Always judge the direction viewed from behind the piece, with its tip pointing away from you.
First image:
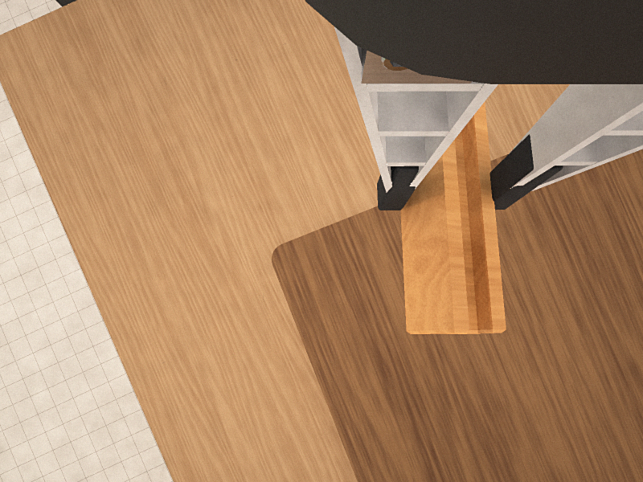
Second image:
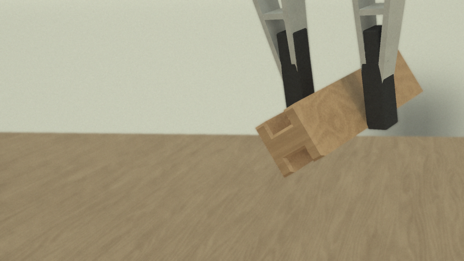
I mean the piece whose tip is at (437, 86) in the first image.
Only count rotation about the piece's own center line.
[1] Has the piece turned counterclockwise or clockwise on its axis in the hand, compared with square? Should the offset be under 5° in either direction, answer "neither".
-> clockwise
